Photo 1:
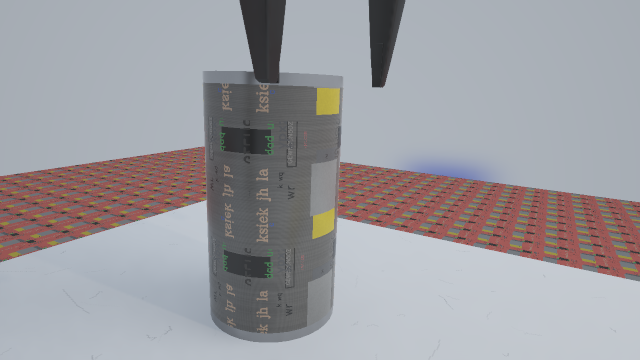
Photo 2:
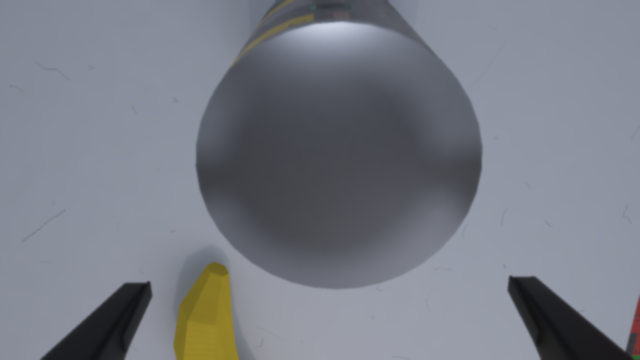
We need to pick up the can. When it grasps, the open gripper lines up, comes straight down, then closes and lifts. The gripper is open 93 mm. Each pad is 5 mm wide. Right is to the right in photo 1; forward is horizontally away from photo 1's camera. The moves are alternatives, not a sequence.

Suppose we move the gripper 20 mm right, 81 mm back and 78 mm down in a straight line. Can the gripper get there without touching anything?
Yes.

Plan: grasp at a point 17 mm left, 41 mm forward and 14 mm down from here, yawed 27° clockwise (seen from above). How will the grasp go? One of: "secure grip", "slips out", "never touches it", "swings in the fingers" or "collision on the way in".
collision on the way in

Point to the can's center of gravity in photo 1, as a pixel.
[273, 197]

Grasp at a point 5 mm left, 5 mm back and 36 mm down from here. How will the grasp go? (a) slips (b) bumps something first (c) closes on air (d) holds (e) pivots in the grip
a

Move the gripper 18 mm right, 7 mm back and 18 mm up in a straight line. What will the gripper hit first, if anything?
Nothing

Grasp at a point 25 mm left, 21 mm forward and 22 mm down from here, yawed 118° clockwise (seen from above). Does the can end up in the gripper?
Yes.
